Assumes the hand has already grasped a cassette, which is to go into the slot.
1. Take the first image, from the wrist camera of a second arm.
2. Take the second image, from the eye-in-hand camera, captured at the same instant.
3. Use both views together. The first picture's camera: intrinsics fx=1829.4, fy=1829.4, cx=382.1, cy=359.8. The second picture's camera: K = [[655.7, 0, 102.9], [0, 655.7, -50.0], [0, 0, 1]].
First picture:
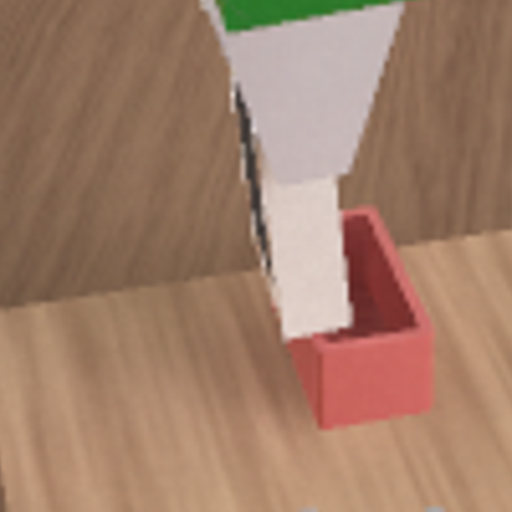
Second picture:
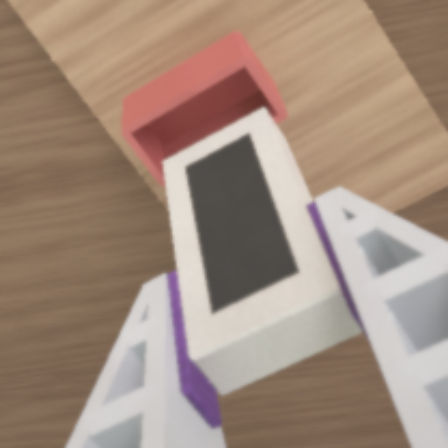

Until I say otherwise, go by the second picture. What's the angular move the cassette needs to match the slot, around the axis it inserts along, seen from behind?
2.0 degrees counterclockwise
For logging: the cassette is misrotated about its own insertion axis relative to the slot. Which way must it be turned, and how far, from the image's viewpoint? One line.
counterclockwise 2.0 degrees
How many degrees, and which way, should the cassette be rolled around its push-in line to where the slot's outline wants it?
2.0° counterclockwise.
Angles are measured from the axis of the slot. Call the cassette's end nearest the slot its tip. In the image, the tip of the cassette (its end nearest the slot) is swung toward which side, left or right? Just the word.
left
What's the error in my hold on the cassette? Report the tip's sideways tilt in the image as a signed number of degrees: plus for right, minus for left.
-2.5°
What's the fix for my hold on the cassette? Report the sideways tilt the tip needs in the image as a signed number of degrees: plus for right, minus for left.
2.5°
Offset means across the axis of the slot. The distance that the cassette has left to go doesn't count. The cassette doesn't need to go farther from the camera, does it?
No, it doesn't.
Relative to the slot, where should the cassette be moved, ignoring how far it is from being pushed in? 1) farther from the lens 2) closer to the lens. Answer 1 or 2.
2
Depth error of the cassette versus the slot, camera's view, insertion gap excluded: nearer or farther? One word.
farther
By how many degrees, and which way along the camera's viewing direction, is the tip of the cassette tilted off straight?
4.2° toward the camera
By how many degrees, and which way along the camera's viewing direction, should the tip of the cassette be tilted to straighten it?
4.2° away from the camera
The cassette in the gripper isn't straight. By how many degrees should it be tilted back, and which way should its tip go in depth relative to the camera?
4.2°, tip away from the camera
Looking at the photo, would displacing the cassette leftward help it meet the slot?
Yes
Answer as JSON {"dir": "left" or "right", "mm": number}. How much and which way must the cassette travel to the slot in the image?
{"dir": "left", "mm": 2.9}
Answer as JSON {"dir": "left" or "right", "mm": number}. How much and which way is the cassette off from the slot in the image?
{"dir": "right", "mm": 2.9}
